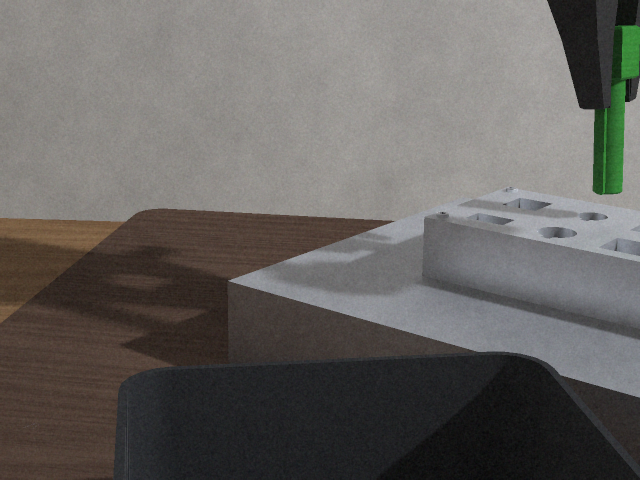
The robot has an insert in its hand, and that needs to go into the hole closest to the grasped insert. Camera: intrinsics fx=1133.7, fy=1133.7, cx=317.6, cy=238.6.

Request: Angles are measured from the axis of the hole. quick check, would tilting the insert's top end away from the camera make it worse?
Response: yes
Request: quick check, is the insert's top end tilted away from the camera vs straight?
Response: yes
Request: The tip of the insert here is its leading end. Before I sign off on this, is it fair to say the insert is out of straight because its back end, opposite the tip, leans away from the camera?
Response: Yes
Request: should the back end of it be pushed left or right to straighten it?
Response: right
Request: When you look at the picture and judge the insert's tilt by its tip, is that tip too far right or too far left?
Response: The tip is too far right.
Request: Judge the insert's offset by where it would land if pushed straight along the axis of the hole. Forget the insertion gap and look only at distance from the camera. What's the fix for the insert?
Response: Move it away from the camera.
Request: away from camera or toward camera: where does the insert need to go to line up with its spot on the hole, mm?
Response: away from camera, 2.6 mm
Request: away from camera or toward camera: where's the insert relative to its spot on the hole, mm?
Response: toward camera, 2.6 mm
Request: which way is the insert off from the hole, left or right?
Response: right
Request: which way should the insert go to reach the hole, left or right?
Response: left
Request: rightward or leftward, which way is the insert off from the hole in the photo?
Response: rightward
